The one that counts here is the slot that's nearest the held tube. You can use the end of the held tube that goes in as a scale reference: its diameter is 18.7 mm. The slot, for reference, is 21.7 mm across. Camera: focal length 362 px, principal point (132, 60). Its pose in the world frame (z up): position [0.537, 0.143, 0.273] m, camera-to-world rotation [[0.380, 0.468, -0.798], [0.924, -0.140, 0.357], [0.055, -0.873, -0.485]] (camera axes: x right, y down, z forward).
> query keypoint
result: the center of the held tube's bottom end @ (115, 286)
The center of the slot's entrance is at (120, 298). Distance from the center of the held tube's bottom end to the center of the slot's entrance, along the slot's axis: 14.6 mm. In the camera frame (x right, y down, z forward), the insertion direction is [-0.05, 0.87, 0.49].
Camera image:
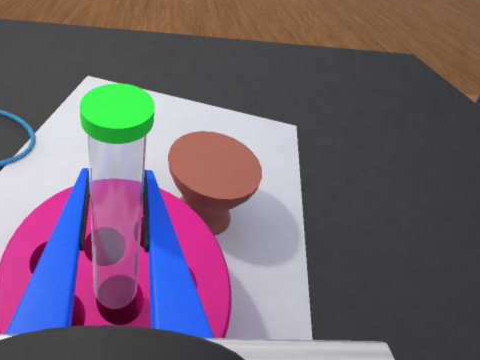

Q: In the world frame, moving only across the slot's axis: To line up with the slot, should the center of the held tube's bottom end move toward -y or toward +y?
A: +y
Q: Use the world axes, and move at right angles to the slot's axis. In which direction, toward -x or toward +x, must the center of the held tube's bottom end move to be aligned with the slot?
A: -x
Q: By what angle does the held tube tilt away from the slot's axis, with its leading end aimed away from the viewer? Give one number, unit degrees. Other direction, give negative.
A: +1
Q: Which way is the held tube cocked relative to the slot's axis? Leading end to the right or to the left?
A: right
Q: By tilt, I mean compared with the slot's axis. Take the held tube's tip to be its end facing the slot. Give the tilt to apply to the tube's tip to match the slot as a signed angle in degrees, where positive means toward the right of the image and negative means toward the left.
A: -2°
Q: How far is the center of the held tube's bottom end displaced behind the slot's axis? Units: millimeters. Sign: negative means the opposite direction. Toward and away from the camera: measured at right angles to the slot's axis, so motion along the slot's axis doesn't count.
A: -2.8
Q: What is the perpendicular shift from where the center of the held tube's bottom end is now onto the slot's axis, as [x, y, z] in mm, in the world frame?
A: [-1.6, 3.3, 0.0]
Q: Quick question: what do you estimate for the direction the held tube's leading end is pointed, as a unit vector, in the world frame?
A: [0.00, 0.03, -1.00]
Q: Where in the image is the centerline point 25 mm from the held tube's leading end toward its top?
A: (115, 250)
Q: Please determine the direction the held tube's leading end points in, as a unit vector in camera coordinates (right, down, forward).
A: [-0.03, 0.87, 0.49]
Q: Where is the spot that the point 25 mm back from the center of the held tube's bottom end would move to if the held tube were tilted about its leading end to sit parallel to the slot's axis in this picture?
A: (117, 250)
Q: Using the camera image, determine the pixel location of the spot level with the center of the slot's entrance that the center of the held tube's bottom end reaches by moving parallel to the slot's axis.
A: (114, 304)
